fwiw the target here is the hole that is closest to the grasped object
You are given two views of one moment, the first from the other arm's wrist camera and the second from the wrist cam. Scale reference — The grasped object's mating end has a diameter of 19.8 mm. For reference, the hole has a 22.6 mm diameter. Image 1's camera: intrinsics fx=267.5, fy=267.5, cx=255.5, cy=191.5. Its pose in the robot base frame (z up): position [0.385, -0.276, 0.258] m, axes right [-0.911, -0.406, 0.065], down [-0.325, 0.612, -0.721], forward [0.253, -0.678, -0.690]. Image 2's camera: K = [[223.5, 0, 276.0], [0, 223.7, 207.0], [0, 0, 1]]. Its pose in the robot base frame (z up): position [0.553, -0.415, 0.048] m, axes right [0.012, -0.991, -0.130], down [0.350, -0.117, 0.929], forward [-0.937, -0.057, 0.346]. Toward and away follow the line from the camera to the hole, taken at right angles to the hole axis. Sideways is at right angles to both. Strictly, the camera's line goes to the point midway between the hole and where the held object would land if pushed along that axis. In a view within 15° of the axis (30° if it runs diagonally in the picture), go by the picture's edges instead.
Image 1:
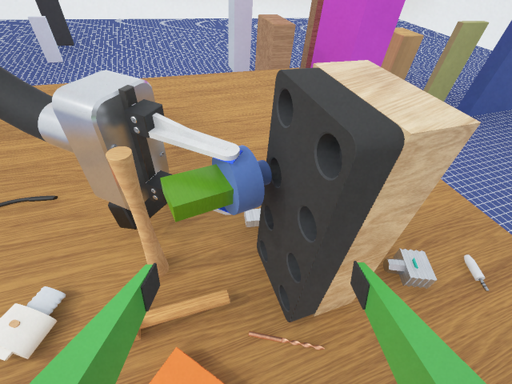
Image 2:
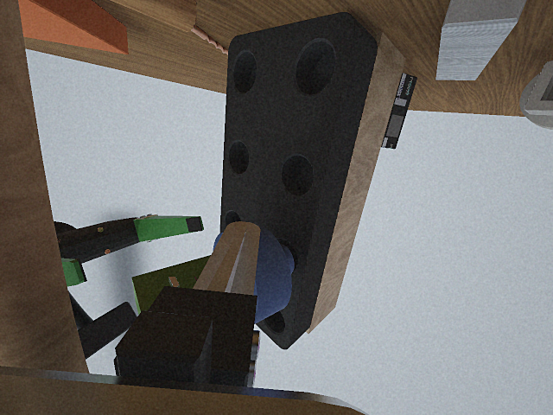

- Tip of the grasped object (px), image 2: (283, 259)
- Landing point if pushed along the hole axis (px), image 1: (271, 170)
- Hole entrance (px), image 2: (282, 256)
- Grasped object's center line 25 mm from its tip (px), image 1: (236, 180)
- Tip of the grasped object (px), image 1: (265, 171)
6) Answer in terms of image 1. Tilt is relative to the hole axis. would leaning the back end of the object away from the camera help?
yes
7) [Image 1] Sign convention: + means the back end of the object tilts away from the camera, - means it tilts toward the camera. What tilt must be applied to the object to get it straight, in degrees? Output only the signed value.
+8
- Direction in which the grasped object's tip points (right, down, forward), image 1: [0.87, -0.27, 0.40]
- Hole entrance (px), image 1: (274, 172)
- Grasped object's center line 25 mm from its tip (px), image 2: (248, 272)
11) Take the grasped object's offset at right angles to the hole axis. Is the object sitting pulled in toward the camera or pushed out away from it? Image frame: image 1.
Pushed out away from the camera, 5.6 mm.
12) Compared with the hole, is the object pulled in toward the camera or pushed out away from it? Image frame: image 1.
Pushed out
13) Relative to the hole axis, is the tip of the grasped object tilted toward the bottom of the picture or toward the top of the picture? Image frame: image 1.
Up
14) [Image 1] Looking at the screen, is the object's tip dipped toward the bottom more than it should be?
No
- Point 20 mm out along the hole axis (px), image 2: (259, 267)
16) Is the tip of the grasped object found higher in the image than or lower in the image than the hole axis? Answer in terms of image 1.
Higher
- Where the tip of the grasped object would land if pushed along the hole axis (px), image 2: (289, 256)
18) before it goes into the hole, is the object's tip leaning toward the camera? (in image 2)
yes
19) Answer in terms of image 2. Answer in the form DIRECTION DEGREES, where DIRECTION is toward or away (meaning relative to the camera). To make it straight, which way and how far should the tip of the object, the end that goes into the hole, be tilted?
away 7
